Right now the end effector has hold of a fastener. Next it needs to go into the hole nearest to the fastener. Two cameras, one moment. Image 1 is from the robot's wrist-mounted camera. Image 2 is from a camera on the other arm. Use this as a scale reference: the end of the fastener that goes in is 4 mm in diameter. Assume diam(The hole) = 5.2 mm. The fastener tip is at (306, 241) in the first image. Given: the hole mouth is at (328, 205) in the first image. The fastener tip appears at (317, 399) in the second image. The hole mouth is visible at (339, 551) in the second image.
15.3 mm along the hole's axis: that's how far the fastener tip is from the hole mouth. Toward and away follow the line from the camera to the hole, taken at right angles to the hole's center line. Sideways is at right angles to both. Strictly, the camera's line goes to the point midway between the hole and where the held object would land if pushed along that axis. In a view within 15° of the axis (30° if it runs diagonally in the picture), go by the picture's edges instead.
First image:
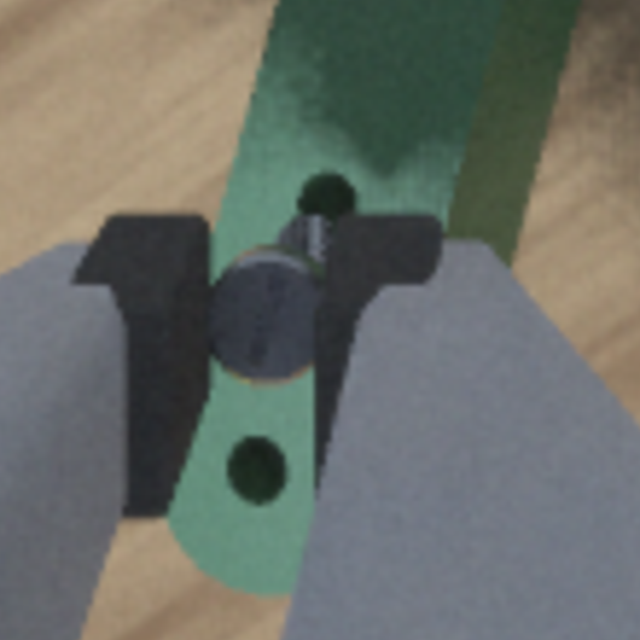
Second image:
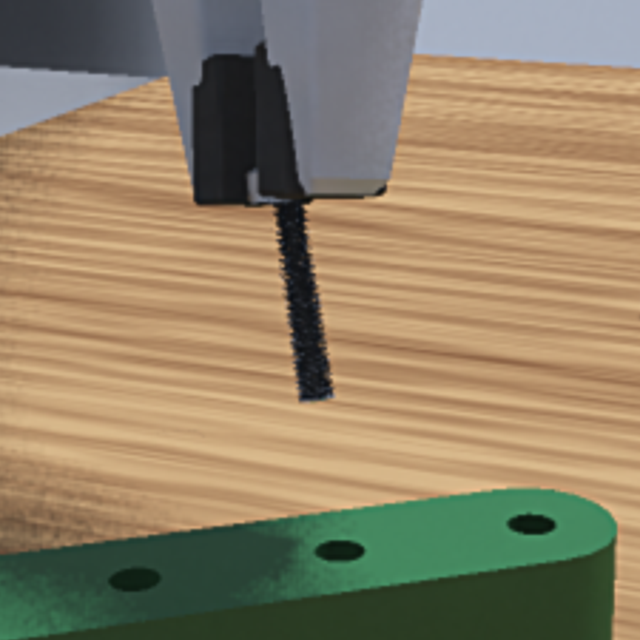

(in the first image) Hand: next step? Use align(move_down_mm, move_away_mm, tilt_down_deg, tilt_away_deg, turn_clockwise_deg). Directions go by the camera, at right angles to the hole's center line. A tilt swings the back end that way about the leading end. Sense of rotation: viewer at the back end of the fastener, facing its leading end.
align(-1.6, 3.6, -7, 14, 0)
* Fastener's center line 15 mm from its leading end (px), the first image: (283, 288)
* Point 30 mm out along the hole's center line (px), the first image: (166, 282)
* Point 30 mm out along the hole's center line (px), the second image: (337, 269)
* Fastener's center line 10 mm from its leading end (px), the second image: (302, 302)
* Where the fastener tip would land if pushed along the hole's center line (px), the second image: (318, 537)
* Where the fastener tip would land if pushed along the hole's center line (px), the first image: (375, 206)
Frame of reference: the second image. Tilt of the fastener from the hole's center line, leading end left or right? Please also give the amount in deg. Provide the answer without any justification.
Right, 8°
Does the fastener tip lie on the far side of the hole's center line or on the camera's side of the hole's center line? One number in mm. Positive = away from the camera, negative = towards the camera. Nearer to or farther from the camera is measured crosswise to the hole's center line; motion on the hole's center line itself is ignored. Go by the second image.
+3
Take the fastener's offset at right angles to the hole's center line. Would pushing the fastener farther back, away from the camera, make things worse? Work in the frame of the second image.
Yes
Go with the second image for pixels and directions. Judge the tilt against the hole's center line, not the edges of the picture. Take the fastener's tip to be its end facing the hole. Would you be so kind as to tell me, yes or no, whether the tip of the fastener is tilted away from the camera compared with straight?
No
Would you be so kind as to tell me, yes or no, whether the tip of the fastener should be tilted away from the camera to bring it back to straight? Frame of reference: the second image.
Yes
